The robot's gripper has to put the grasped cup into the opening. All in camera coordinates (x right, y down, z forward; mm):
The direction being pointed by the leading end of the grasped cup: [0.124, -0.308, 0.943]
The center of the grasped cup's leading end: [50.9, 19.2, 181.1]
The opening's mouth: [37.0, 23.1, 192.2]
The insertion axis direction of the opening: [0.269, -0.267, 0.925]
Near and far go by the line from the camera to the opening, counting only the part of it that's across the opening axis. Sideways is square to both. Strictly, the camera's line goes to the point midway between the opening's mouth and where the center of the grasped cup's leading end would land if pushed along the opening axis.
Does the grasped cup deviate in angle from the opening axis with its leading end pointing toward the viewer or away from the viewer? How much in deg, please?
1° toward
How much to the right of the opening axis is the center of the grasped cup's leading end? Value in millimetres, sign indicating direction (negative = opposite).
15.5
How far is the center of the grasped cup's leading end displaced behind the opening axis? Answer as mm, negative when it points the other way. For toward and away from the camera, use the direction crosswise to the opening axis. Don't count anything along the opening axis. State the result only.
-7.8
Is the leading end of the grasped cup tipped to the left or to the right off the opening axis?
left
